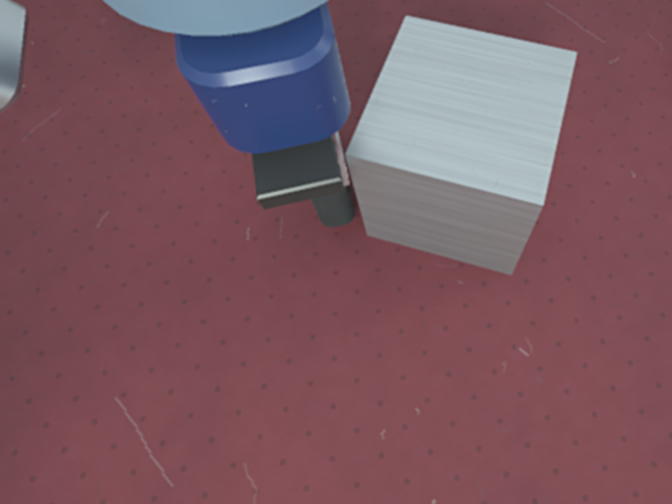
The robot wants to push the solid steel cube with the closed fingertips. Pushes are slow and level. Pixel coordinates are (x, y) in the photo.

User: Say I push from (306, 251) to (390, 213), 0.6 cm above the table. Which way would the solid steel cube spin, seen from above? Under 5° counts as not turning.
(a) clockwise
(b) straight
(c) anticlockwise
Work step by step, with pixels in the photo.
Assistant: In the photo, it goes mostly right.
The center of mass is at (461, 152). Projected to the push's height, it's at (458, 184).
The push's line passes through the center of mass.
Pushing right, through the center of mass, slides it with almost no turn.
Answer: b
